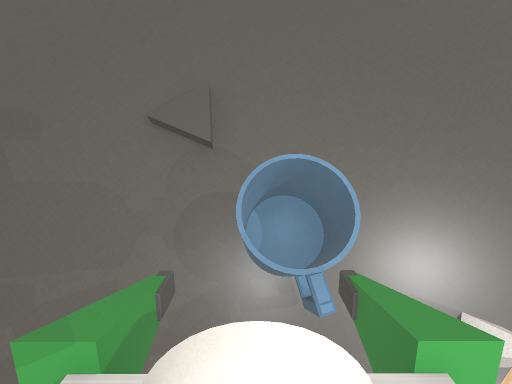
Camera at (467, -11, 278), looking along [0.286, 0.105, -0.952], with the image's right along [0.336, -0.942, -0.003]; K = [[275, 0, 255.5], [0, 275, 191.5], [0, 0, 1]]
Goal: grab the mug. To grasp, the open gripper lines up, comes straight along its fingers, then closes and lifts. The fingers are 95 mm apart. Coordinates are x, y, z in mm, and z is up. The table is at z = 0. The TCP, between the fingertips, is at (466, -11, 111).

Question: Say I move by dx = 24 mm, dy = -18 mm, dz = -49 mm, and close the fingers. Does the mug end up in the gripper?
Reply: Yes.

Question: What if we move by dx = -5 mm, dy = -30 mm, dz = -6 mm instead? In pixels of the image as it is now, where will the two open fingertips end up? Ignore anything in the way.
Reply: (221, 309) and (384, 308)

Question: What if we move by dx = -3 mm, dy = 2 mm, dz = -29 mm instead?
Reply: (181, 285) and (322, 285)

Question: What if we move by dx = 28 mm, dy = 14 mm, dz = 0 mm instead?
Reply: (173, 228) and (327, 228)

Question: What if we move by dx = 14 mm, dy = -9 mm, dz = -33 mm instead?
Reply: (208, 266) and (343, 266)

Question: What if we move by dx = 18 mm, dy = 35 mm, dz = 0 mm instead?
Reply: (134, 233) and (290, 232)

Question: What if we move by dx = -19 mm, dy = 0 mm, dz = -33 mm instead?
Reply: (176, 309) and (317, 309)

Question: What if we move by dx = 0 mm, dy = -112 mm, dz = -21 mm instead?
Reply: (352, 347) and (508, 346)

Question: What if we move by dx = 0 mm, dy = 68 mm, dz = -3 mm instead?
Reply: (76, 243) and (230, 242)
